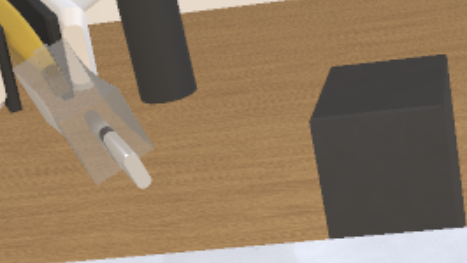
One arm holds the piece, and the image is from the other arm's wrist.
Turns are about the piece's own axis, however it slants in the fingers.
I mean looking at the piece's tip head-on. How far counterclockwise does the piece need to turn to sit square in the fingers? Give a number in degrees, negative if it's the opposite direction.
-19.3

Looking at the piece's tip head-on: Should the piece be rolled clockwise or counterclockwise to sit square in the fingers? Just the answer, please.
Clockwise

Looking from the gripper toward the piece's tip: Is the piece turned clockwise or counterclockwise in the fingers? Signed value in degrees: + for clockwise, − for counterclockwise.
19.3
